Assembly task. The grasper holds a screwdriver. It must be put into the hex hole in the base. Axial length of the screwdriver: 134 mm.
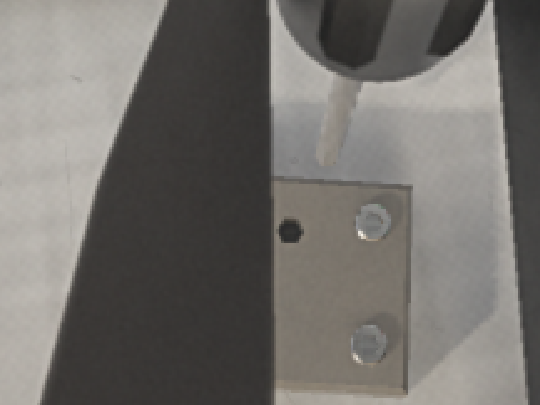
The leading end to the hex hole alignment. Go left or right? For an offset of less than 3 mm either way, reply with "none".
left
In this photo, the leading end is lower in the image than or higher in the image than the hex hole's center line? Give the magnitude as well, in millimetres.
higher, 10 mm
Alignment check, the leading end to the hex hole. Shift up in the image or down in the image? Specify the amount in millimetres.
down, 10 mm
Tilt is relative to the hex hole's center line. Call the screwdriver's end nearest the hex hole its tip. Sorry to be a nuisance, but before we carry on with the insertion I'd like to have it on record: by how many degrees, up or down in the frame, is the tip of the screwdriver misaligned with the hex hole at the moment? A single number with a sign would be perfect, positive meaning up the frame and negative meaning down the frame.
-2°
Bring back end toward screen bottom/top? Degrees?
Toward screen bottom, 2°
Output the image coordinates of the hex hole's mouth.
x=290, y=230
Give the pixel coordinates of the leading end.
x=327, y=155
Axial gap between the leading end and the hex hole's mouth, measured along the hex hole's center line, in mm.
Hard to tell when looking along the axis: roughly 0 to 10 mm. A side view would help.
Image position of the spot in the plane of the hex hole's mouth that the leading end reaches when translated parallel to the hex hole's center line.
x=327, y=155
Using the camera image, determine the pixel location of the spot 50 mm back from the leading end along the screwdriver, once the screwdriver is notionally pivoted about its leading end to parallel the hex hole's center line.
x=351, y=70
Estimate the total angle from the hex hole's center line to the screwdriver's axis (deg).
2°
